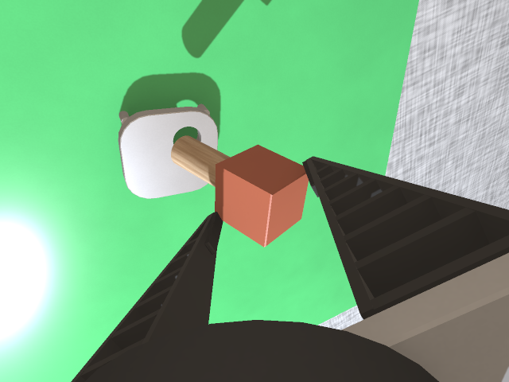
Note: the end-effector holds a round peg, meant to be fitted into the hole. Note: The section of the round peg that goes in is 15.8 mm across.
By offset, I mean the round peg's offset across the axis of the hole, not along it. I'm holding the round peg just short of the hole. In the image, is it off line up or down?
up

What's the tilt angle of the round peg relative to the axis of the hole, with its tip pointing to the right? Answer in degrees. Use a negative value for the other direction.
-23.8

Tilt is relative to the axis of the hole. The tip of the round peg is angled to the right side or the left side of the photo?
It is angled to the left side.
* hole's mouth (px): (187, 139)
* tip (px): (183, 150)
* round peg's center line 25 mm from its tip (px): (218, 169)
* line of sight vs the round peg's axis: 46.9°
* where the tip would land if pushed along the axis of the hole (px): (170, 130)
